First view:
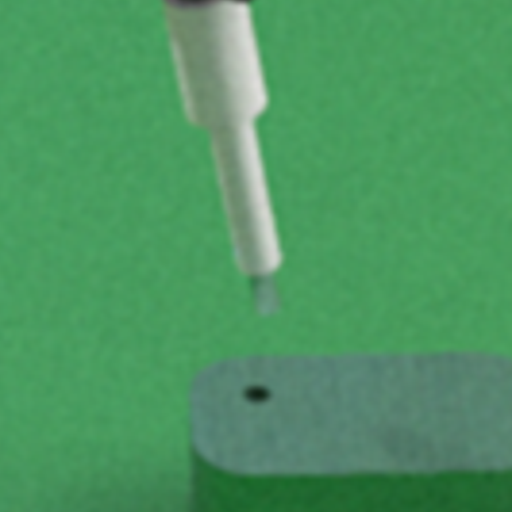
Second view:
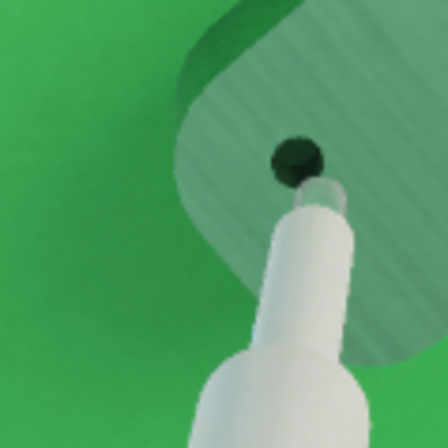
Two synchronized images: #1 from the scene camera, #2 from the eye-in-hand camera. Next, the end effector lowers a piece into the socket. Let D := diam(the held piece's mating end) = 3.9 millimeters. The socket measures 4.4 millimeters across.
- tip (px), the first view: (268, 307)
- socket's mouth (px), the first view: (256, 394)
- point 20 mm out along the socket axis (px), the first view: (259, 281)
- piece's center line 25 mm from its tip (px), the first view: (238, 166)
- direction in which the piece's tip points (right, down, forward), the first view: [0.18, 0.67, 0.72]
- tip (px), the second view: (320, 198)
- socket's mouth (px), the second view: (297, 162)
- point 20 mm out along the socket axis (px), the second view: (310, 225)
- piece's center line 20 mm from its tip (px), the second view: (301, 315)
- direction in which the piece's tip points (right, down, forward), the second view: [0.10, -0.55, 0.83]
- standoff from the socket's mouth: 15.5 mm
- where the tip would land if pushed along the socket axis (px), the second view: (310, 152)
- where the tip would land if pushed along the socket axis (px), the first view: (265, 394)
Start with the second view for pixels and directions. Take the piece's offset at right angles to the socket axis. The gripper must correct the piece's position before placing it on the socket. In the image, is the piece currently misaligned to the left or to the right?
To the right
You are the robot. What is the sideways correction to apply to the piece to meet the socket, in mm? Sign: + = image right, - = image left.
-1.0 mm
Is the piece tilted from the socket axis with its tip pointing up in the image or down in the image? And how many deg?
9° up
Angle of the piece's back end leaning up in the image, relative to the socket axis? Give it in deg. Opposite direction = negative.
-9
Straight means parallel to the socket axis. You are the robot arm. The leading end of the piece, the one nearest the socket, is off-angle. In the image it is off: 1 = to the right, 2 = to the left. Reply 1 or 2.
1
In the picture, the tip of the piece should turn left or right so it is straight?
left
